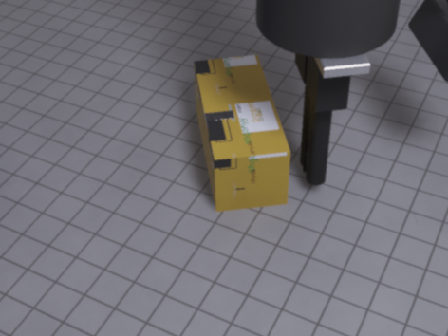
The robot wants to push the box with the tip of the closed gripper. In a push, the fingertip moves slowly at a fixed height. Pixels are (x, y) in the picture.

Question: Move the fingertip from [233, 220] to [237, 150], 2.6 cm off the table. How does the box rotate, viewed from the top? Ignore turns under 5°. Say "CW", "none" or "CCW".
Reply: none
